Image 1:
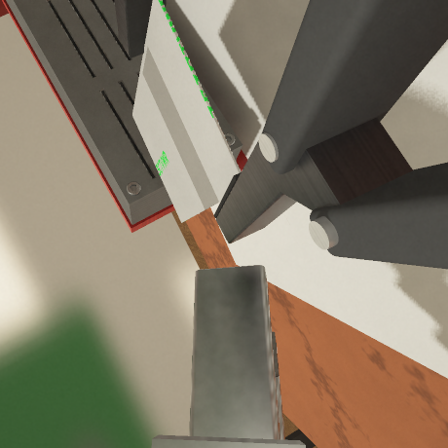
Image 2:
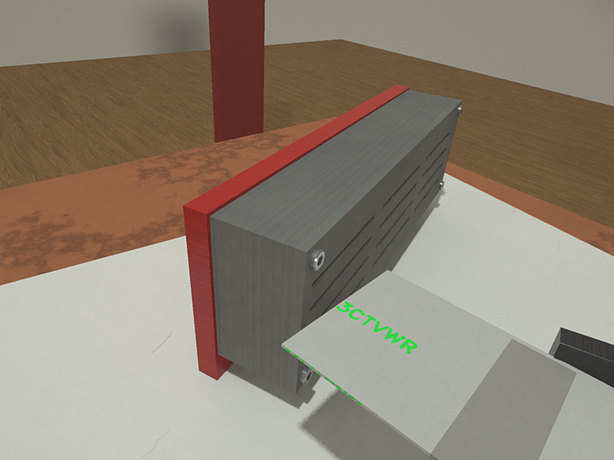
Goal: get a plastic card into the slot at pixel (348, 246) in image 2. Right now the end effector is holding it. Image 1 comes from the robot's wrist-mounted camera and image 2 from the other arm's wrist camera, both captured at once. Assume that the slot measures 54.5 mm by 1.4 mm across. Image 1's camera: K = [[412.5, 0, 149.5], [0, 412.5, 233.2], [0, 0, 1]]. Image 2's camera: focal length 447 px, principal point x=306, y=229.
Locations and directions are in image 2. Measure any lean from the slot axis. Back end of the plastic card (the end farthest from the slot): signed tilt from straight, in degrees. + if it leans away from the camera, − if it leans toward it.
-9°
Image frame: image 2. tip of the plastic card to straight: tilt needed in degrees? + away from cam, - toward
-9°
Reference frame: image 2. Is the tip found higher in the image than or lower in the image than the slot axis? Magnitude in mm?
18.5 mm lower
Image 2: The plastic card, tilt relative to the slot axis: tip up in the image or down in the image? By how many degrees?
8° up
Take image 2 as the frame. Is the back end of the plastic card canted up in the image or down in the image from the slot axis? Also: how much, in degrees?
8° down
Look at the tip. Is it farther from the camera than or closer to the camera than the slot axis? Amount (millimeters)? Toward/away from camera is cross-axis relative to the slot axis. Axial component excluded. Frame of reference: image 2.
21.1 mm closer
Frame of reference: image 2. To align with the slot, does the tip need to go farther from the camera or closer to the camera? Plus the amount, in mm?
21.1 mm farther
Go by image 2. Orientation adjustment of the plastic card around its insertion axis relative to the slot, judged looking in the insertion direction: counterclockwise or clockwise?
counterclockwise
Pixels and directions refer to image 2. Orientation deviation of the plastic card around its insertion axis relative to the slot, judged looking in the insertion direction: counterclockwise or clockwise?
clockwise
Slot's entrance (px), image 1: x=127, y=132
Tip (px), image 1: x=157, y=168
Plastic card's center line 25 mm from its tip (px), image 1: x=165, y=153
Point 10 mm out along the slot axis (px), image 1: x=126, y=122
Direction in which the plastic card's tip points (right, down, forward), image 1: [-0.11, 0.07, 0.99]
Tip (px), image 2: x=341, y=302
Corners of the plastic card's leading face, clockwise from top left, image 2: x=284, y=341, x=385, y=271, x=384, y=273, x=284, y=343
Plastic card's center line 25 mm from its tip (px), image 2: x=411, y=345
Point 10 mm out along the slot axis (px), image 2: x=373, y=255
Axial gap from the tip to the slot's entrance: 10.6 mm
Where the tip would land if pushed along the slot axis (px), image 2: x=311, y=290
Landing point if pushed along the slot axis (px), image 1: x=157, y=177
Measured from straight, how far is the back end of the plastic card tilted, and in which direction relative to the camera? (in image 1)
11°, toward the camera
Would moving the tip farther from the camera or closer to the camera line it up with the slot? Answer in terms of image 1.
Farther
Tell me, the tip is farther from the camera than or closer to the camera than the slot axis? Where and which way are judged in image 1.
Closer
